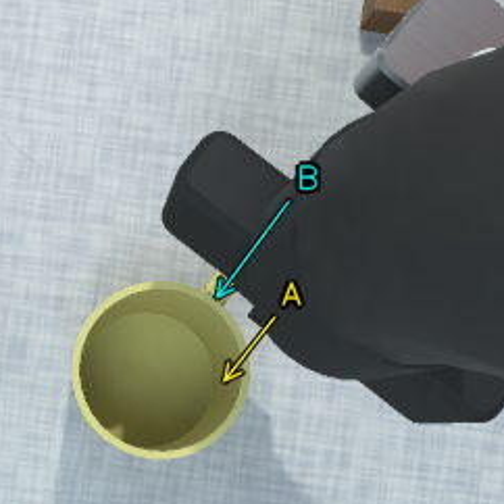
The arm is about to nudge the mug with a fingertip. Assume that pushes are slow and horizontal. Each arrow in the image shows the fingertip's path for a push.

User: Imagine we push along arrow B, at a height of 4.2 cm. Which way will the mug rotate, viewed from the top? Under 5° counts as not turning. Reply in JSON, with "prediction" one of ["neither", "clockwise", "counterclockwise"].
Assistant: {"prediction": "neither"}
